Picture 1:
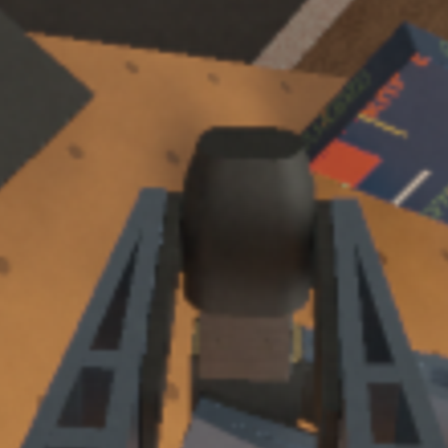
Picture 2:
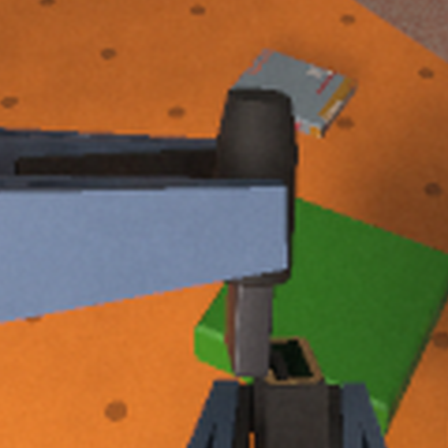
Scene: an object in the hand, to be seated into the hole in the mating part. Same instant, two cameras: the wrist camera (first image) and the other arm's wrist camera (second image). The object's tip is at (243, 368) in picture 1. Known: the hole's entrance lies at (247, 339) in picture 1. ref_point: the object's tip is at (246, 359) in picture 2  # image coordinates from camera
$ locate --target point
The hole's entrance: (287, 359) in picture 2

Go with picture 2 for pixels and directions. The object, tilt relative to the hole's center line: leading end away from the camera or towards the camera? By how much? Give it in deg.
Towards, 1°
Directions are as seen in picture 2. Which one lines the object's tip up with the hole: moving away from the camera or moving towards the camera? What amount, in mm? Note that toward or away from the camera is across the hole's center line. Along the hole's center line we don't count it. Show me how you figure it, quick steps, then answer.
Picture 2: leading end at (246, 359), hole at (287, 359)
Picture 1: leading end at (243, 368), hole at (247, 339)
Let g be the gap along the axis, d the offset away from picture 2's camera, and s the offset to the right in picture 2
s ≈ -5.3 mm
In picture 2 it looks 0.2 mm out along the axis: 0.92 g + 0.39 d + 0.01 s = 0.2
In picture 1 it looks -0.3 mm across the axis (right is positive): -0.99 d + 0.12 s = -0.3
Solving: g = 0.4 mm, d = -0.3 mm
Answer: Away, 0.3 mm
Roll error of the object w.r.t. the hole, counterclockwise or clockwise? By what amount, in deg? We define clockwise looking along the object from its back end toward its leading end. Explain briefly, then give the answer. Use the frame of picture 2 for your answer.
Across its leading end, its midline runs from (228, 359) to (263, 358)
Matched to the hole, that would run from (228, 359) to (263, 358)
So it's rolled about 0°
Answer: 0°
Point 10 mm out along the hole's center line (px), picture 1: (250, 283)
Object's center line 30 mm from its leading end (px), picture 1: (249, 173)
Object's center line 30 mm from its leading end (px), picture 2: (257, 129)
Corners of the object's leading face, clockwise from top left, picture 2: (224, 342), (257, 341), (269, 377), (233, 377)
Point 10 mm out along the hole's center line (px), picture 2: (286, 285)
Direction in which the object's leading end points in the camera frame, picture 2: [-0.05, 0.99, 0.14]
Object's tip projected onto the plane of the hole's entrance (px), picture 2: (246, 361)
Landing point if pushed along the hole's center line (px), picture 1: (243, 370)
